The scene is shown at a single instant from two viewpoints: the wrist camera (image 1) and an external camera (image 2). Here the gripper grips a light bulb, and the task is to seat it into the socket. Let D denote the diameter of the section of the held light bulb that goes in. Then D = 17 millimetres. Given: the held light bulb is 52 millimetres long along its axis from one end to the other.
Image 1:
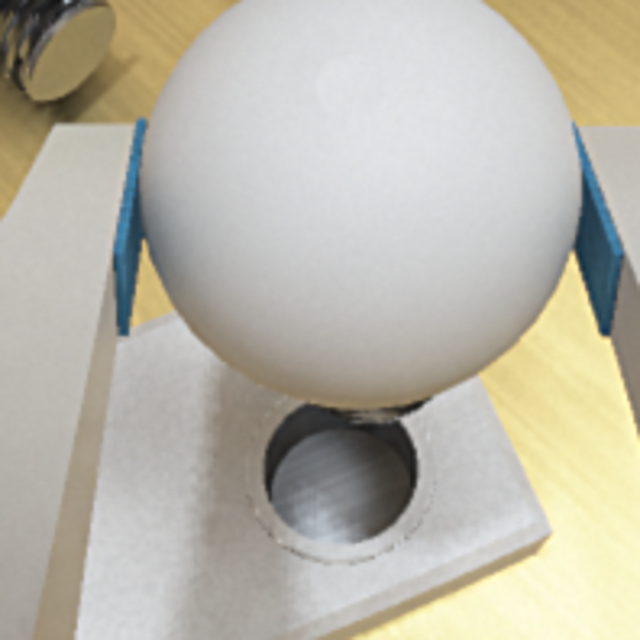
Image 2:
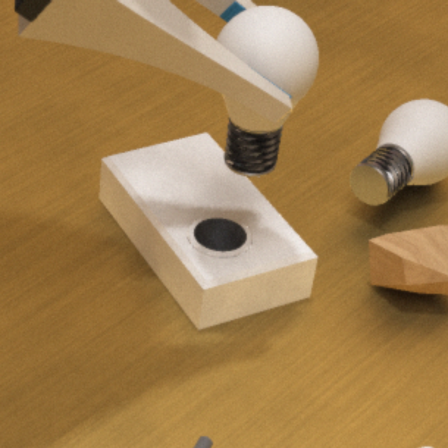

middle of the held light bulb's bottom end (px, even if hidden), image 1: (372, 340)
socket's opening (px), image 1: (340, 469)
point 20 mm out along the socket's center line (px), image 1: (338, 427)
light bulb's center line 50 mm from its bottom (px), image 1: (352, 100)
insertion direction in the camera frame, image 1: [0.10, 0.45, 0.89]
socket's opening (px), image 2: (220, 234)
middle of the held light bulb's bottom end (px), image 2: (249, 163)
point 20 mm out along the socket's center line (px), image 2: (226, 185)
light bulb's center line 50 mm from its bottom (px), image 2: (271, 18)
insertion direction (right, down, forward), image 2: [-0.04, 0.72, 0.69]
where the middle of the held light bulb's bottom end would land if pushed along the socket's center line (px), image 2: (238, 241)
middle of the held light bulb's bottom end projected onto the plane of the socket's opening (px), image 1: (369, 421)

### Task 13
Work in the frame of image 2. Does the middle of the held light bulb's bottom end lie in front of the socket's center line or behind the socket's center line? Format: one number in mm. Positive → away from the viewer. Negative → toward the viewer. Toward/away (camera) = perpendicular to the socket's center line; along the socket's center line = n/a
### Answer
-2.2

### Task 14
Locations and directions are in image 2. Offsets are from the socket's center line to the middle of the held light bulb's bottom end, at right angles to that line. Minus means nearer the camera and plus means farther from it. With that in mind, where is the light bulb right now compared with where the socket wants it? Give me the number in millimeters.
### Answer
-2.2 mm

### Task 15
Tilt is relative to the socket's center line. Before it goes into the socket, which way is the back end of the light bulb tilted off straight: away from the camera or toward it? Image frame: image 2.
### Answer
The back end is tilted 2° away from the camera.

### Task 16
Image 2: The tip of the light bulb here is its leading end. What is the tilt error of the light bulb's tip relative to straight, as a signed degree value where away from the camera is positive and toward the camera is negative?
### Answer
-2°
